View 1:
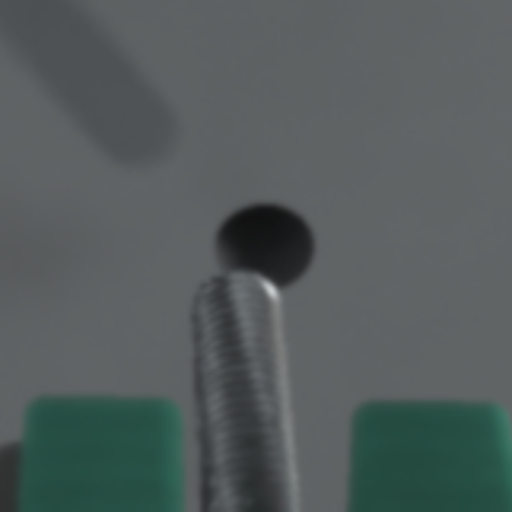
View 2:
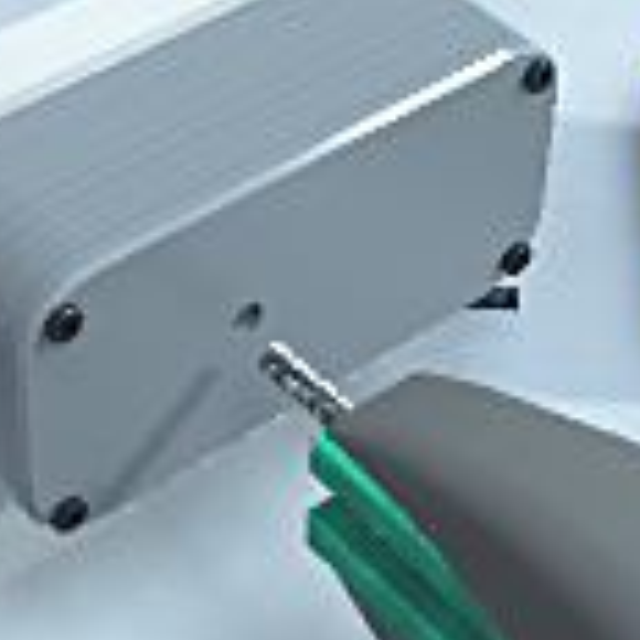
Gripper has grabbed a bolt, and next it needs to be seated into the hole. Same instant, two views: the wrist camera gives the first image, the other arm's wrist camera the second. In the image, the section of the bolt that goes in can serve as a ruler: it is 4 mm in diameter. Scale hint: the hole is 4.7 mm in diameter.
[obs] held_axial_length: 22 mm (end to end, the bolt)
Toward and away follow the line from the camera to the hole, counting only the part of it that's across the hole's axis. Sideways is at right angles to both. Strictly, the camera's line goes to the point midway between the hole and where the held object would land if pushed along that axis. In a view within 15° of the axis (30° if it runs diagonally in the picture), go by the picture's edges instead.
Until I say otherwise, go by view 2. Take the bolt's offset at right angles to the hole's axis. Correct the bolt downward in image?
No

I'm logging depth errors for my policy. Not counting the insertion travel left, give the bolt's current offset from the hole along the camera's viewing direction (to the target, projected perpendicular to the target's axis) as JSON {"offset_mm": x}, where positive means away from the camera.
{"offset_mm": 1.1}

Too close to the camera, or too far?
Too far.

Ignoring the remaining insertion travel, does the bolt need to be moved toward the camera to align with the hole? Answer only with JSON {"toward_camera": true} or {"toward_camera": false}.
{"toward_camera": true}
